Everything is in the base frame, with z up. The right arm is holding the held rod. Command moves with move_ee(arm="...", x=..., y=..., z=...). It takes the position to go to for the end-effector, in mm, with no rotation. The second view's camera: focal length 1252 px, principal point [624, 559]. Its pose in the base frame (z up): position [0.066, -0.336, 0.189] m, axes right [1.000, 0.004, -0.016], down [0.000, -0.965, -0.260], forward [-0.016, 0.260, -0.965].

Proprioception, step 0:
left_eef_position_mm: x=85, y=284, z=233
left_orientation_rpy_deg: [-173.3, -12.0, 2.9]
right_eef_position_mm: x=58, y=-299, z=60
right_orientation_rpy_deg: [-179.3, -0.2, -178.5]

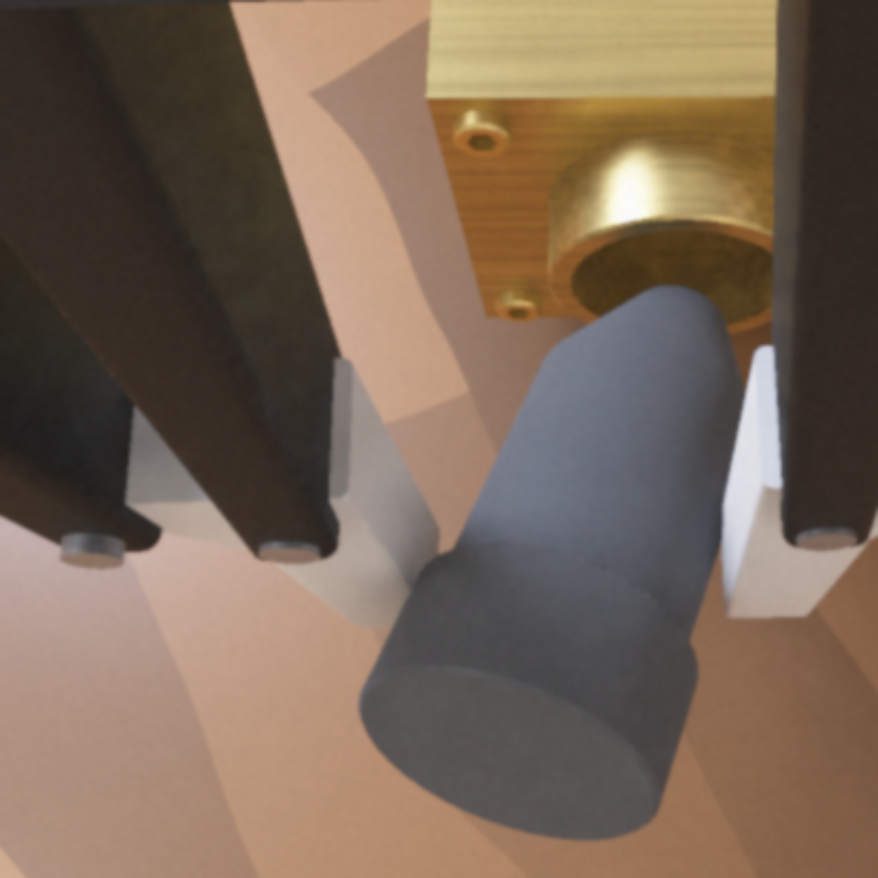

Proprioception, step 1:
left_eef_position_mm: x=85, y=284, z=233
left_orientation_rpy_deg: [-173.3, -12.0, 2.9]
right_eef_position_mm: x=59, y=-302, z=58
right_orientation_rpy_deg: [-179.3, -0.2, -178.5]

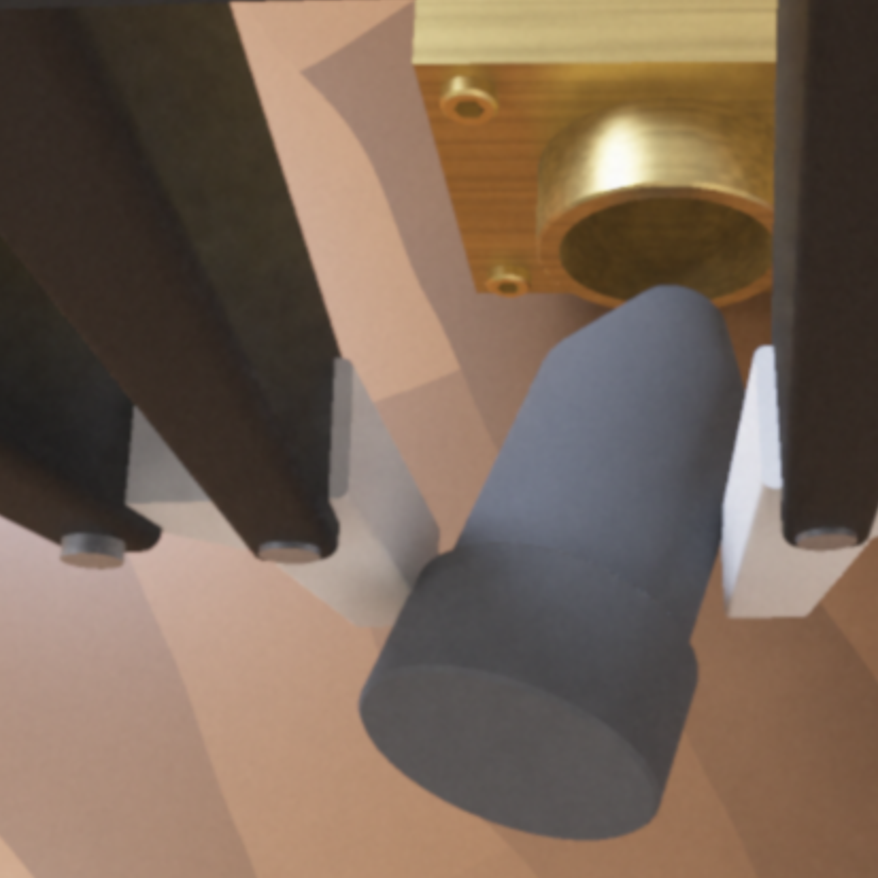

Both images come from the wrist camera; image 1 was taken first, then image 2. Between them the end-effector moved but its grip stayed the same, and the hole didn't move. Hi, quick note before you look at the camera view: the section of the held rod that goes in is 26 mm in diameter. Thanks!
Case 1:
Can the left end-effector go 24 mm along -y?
move_ee(arm="left", x=85, y=260, z=233)
